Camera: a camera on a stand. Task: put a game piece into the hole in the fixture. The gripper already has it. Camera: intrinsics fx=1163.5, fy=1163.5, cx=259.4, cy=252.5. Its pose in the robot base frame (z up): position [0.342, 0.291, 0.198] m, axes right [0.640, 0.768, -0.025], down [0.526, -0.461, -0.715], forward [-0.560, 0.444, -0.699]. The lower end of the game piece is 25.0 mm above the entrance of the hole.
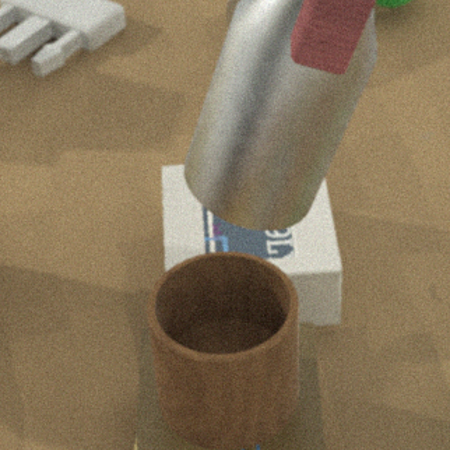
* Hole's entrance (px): (222, 302)
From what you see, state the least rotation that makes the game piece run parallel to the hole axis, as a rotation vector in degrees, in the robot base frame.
[14, -12, 0]
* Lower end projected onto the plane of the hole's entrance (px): (252, 289)
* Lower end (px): (247, 185)
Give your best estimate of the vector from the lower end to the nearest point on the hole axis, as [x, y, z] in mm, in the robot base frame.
[-0.9, -6.1, 0.0]
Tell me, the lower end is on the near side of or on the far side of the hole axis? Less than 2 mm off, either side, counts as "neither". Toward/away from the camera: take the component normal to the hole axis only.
Far side
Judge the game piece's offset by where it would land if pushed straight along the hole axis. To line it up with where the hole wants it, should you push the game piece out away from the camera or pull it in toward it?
Pull in
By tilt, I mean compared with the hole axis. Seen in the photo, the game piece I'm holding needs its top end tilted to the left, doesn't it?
Yes
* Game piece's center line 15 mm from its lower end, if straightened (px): (244, 112)
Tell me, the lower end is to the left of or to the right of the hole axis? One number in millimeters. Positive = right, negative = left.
5
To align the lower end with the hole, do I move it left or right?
Left
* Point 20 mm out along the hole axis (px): (216, 220)
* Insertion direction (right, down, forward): [0.03, 0.71, 0.70]
